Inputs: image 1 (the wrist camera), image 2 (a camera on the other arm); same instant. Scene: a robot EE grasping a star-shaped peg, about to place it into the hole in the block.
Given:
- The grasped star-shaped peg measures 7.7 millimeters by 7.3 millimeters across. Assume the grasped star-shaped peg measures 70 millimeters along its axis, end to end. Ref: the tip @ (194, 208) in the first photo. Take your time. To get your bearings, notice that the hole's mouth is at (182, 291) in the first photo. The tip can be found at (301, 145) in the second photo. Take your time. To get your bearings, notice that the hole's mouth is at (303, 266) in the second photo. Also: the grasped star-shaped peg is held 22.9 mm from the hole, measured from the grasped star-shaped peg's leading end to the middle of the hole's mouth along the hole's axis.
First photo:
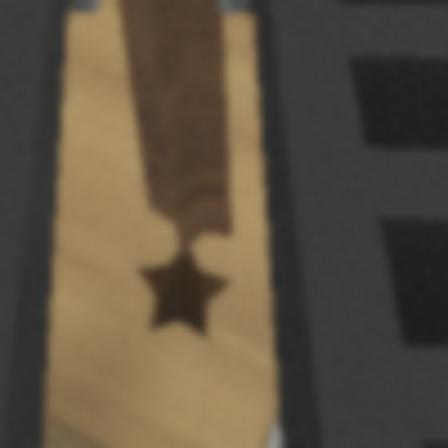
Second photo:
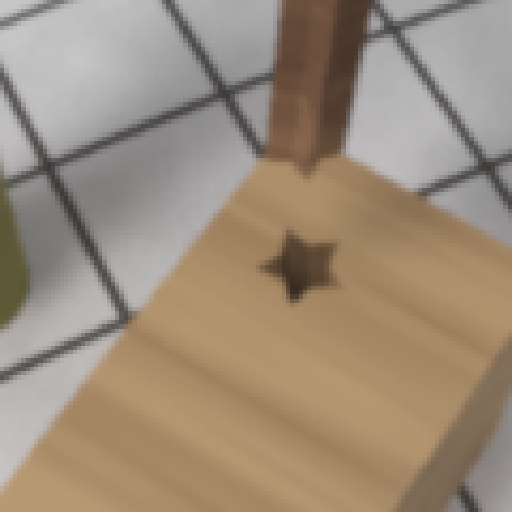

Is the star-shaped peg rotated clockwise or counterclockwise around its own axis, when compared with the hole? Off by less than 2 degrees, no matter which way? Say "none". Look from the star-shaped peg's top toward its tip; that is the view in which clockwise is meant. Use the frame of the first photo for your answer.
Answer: counterclockwise
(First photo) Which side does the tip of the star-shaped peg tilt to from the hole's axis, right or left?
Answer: right
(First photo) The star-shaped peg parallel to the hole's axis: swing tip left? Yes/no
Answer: yes
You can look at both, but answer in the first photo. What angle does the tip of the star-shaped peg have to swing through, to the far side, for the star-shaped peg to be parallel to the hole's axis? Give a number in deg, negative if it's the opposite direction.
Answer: 1.4
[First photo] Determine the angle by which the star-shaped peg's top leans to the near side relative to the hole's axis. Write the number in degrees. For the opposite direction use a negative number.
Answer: -1.4
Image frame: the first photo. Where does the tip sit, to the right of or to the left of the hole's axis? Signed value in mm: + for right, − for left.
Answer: 1
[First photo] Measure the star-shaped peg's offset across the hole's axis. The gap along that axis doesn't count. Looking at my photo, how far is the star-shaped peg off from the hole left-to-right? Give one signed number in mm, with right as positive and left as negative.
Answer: +1 mm
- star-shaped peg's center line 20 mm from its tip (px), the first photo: (185, 108)
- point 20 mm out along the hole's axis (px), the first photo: (186, 219)
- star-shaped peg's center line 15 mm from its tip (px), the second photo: (315, 54)
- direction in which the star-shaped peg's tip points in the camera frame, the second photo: [-0.08, 0.31, 0.95]
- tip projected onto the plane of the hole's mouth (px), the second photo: (296, 265)
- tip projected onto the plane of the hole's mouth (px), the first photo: (188, 291)
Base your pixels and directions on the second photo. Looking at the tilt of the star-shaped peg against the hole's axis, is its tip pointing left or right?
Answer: left
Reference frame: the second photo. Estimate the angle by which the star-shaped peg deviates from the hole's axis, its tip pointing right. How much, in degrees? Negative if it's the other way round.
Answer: -3.2
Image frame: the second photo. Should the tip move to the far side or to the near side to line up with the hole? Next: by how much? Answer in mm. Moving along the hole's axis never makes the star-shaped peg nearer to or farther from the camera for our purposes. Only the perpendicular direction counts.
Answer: 0 mm
